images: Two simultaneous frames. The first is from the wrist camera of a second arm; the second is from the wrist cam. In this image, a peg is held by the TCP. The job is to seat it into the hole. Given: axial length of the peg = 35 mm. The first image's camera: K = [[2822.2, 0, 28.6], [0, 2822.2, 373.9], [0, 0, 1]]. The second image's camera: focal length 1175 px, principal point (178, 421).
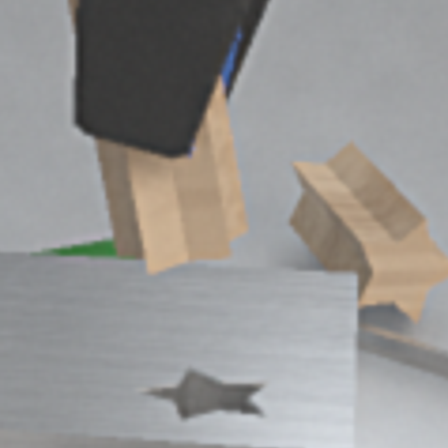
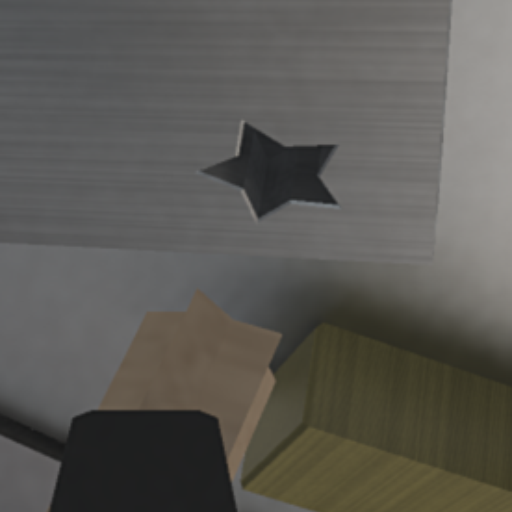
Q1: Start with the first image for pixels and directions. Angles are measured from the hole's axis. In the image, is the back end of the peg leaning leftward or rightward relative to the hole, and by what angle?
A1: Leftward, 13°

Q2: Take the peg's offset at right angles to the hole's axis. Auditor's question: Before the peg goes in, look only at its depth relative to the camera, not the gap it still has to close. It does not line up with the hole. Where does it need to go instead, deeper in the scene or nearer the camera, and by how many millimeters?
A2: Deeper in the scene, 2.9 mm

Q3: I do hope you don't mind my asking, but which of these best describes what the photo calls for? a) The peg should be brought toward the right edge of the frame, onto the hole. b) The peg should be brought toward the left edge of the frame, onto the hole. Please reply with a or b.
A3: a

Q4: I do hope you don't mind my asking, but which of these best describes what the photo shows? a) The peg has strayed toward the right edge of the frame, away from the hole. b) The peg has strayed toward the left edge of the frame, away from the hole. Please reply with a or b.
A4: b
